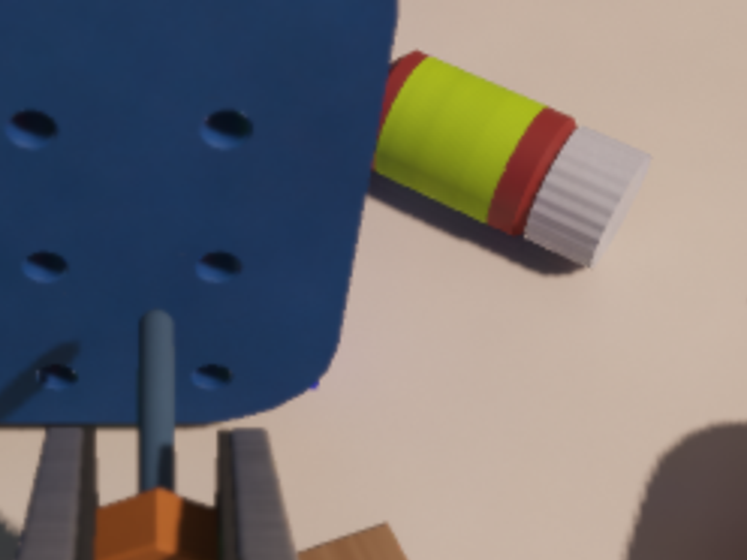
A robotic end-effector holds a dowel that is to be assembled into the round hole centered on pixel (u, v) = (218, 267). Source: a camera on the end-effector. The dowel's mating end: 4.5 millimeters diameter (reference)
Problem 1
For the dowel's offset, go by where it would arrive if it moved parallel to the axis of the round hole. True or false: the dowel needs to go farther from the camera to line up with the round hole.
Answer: False
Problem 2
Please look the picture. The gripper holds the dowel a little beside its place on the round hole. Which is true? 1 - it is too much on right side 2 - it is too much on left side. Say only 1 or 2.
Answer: 2
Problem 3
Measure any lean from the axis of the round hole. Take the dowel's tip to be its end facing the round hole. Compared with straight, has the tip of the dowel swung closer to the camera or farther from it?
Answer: farther
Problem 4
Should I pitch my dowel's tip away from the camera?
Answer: No.
